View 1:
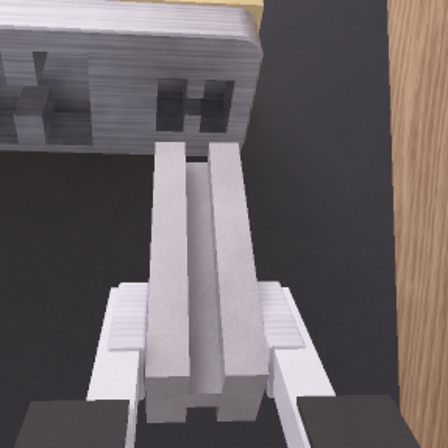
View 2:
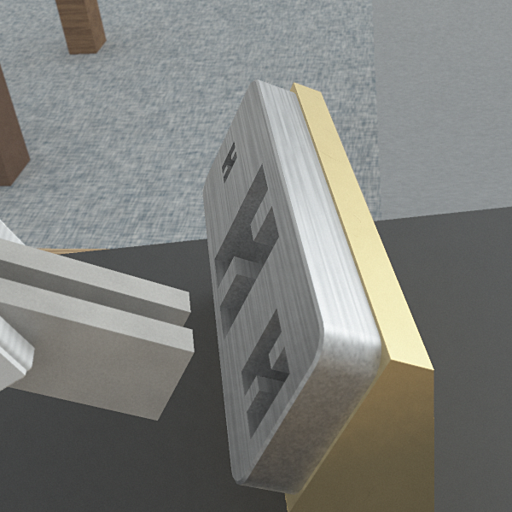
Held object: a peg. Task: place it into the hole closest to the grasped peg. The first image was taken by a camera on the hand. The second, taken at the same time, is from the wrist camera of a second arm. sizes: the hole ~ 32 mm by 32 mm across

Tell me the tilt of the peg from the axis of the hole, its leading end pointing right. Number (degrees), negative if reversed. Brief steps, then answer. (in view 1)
Leading end at (195, 169)
50 mm back along its center line: (200, 299)
If it were straight, that would be at (199, 302)
The difference has a component of 0.5 px right
At about 3.28 px/mm, that's 0.5 / 3.28 = 0.2 mm
Its tail end leans asin(0.2 / 50) = 0° that way
Answer: 0

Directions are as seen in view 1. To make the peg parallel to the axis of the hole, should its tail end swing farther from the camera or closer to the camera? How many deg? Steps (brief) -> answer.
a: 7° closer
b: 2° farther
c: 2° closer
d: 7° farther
Leading end at (195, 169)
50 mm back along its center line: (200, 299)
If it were straight, that would be at (199, 302)
The difference has a component of 2.2 px closer to the camera
At about 1.57 px/mm, that's 2.2 / 1.57 = 1.4 mm
Its tail end leans asin(1.4 / 50) = 2° that way, so its leading end points farther from the camera
Answer: b

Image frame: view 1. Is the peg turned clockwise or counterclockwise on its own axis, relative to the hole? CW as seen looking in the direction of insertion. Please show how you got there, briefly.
Across its leading end, its midline runs from (155, 169) to (234, 169)
Matched to the hole, that would run from (155, 168) to (234, 170)
So it's rolled about 2° counterclockwise
Answer: counterclockwise

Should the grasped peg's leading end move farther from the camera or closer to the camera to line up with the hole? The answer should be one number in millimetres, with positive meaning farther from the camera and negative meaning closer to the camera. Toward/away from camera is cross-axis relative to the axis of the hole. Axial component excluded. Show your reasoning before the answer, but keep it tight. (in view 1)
View 1: leading end at (195, 169), hole at (193, 106)
View 2: leading end at (173, 354), hole at (263, 372)
Let g be the gap along the axis, d the offset away from view 1's camera, and s the offset to the right in view 1
s ≈ -0.4 mm
In view 1 it looks 24.0 mm out along the axis: 0.71 g + 0.71 d = 24.0
In view 2 it looks 1.1 mm across the axis (down is positive): 0.82 d + 0.58 s = 1.1
Solving: g = 32.2 mm, d = 1.6 mm
Answer: -1.6
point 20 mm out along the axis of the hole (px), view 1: (195, 142)
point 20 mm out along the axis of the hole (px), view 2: (210, 359)
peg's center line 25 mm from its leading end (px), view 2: (101, 336)
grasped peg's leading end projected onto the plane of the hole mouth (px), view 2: (261, 375)
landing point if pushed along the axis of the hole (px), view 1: (193, 109)

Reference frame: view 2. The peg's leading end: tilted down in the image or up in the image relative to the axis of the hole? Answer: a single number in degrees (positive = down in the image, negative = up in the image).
1
